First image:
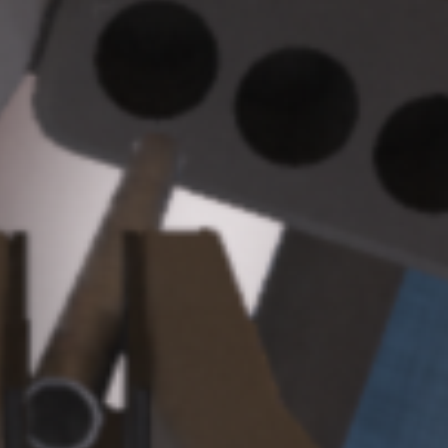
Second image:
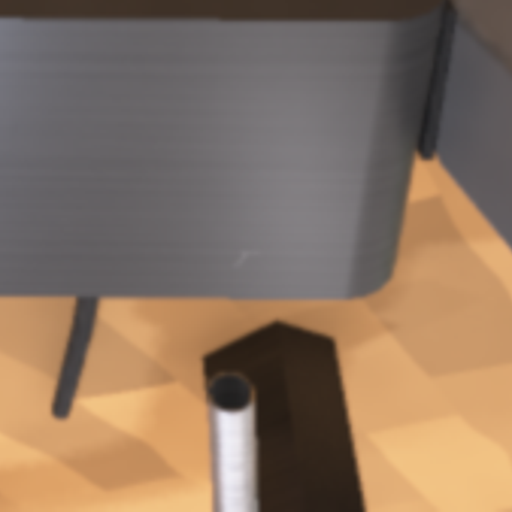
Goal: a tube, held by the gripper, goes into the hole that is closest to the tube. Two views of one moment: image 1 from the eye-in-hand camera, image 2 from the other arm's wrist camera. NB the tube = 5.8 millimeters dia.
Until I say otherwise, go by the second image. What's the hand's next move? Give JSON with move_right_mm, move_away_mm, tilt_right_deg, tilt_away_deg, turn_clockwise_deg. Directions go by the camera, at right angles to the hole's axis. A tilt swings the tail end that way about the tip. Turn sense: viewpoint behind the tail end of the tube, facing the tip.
{"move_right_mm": 0.8, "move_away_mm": 5.0, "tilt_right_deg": -5, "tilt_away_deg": 0, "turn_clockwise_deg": 0}
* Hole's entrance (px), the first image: [156, 60]
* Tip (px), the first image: [157, 157]
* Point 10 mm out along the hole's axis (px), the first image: [155, 78]
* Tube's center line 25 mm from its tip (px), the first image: [132, 223]
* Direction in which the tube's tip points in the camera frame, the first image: [0.17, -0.23, 0.96]
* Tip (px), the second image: [230, 392]
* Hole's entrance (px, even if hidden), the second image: [257, 204]
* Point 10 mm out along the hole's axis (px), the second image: [250, 265]
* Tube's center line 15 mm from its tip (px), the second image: [233, 471]
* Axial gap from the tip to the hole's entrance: 26.5 mm
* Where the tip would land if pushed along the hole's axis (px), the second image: [246, 235]
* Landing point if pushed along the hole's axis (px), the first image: [158, 100]
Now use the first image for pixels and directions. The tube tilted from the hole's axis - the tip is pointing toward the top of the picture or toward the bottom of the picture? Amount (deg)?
1° down
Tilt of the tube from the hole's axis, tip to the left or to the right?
Right
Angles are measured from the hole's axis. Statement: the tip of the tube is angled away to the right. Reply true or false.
true
